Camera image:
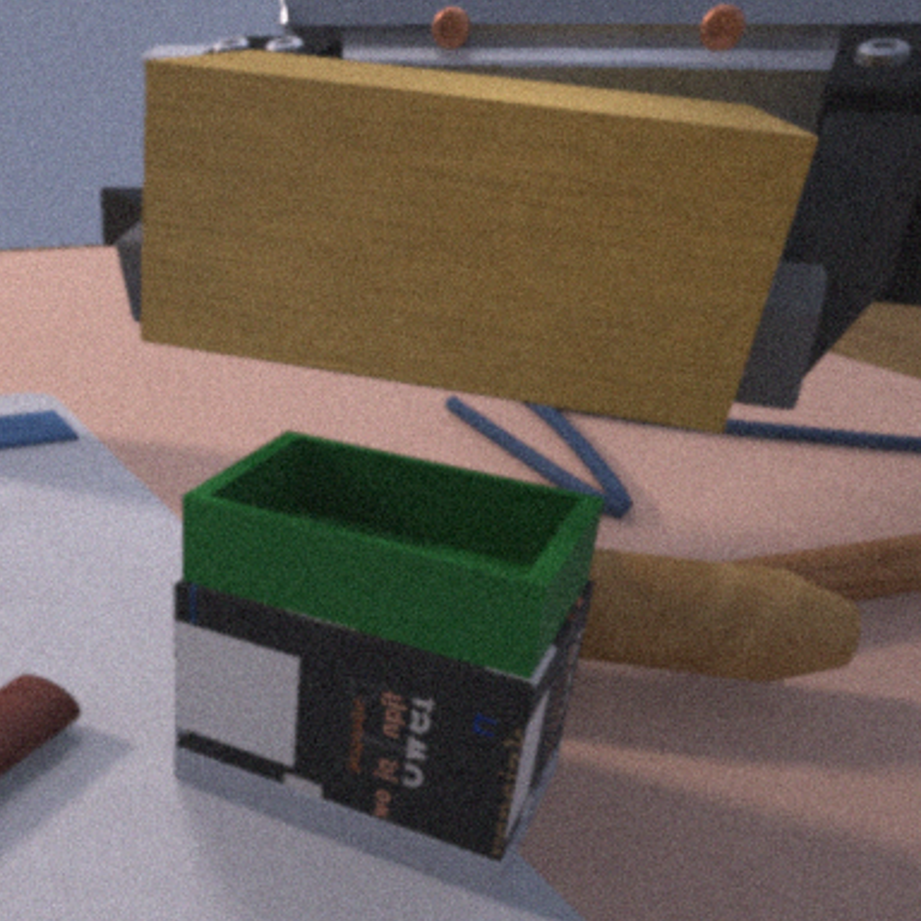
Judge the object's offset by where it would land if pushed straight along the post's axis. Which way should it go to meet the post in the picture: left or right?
Left
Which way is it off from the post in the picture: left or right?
Right
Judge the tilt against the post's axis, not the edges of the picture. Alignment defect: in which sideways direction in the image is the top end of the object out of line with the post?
Right
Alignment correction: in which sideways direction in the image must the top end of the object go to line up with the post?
Left
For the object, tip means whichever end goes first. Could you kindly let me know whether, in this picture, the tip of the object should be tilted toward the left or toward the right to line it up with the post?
The tip should be tilted toward the right.
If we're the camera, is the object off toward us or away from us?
toward us
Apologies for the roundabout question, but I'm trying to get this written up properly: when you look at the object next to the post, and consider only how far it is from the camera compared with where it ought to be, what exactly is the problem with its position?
It's too close to the camera
